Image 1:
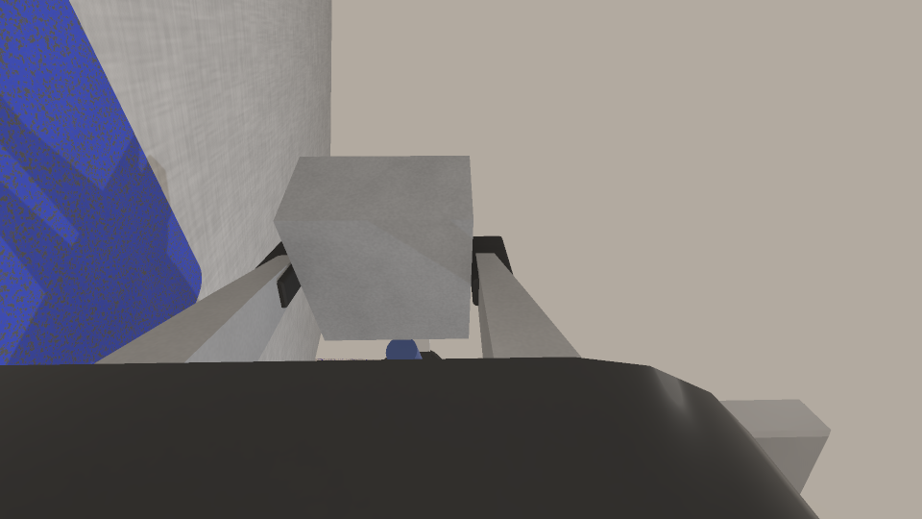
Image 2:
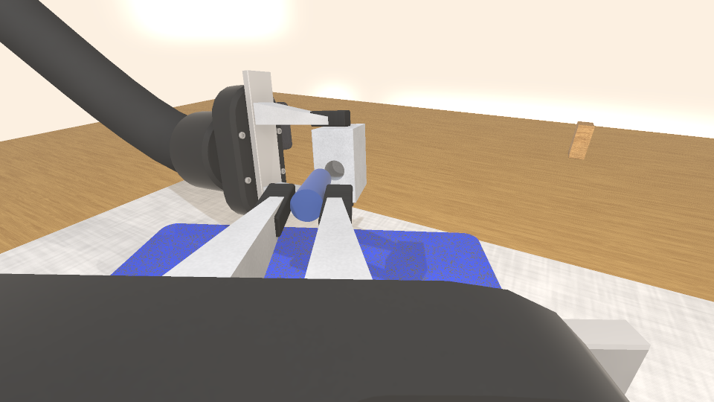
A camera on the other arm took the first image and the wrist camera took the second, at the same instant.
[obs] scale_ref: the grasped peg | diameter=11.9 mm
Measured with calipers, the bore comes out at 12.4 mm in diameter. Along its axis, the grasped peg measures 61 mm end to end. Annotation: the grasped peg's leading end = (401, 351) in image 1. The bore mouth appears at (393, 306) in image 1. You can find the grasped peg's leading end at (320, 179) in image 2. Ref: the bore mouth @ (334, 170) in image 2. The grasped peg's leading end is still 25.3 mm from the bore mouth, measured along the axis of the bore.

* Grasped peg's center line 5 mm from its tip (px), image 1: (403, 355)
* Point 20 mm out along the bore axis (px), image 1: (399, 339)
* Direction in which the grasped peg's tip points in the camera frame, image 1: [-0.06, -0.51, -0.86]
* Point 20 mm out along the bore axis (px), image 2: (326, 177)
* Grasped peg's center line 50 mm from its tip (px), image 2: (310, 199)
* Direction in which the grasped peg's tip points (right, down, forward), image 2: [-0.03, -0.21, 0.98]
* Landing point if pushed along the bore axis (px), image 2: (331, 170)
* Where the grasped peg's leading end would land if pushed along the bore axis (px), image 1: (394, 311)
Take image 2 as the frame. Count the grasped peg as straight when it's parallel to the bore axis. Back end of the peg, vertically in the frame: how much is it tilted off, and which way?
4°, up
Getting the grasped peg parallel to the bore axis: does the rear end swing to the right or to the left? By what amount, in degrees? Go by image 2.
Left, 11°
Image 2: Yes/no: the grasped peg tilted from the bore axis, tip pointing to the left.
Yes
